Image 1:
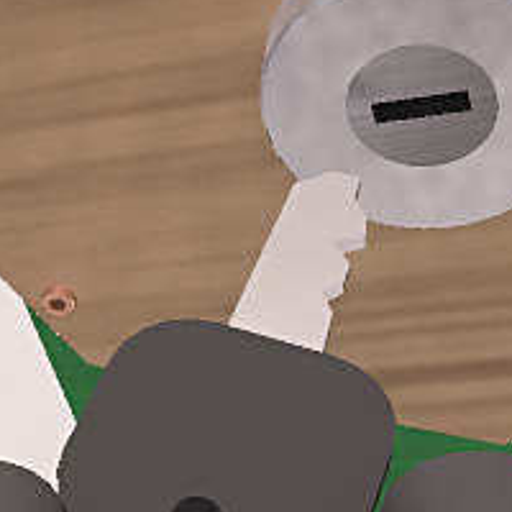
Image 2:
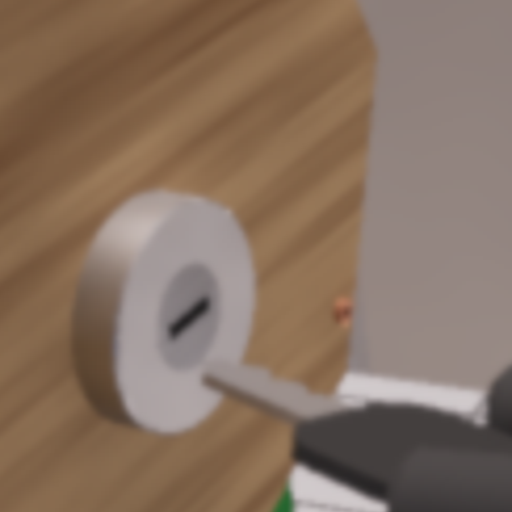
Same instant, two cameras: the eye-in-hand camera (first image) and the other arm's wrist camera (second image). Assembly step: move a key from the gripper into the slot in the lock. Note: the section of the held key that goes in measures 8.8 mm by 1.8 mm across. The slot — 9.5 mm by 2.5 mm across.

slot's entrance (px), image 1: [421, 107]
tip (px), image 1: [347, 181]
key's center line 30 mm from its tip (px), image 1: [247, 410]
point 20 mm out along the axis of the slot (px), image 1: [416, 238]
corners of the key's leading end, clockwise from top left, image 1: [334, 171], [361, 177], [359, 191], [333, 184]
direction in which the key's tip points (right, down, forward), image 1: [0.39, -0.62, 0.68]
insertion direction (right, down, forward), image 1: [0.19, -0.60, 0.78]
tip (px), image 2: [211, 366]
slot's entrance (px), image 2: [189, 317]
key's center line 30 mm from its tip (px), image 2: [380, 439]
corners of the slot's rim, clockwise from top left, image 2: [167, 326], [207, 292], [210, 309], [170, 343]
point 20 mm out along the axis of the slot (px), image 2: [316, 343]
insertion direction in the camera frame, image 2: [-0.84, -0.17, 0.52]
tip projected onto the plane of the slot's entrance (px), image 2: [160, 354]
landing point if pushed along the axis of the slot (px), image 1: [351, 130]
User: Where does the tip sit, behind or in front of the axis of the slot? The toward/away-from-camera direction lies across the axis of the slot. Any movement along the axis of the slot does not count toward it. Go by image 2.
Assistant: in front
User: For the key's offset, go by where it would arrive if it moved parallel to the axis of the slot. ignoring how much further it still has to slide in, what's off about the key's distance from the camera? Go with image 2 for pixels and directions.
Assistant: it's too close
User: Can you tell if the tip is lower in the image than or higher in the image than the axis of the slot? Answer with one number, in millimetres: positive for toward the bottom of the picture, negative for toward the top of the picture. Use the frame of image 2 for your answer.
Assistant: +5.6
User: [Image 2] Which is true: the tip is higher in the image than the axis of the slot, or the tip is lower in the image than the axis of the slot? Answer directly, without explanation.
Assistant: lower
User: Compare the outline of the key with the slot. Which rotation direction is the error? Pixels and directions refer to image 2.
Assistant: Clockwise
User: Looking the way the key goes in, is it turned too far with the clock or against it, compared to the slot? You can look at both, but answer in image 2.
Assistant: With it
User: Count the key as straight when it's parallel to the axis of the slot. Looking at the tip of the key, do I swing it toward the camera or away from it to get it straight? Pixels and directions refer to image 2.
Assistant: Toward
